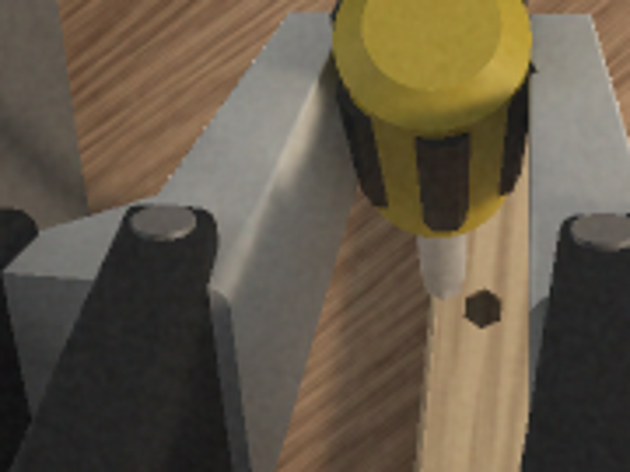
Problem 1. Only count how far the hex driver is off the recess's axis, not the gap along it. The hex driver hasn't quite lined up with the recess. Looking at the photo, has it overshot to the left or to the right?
It has overshot to the left.
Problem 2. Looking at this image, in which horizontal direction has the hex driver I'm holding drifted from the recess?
To the left.
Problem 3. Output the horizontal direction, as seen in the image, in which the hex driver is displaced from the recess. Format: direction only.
left
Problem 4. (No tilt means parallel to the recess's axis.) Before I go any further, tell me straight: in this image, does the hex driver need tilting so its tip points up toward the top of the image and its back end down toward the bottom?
Yes
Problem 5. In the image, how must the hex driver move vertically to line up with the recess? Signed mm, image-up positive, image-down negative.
-3 mm
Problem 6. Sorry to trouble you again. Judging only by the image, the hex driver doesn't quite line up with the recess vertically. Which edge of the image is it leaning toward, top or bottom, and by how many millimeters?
Top, 3 mm
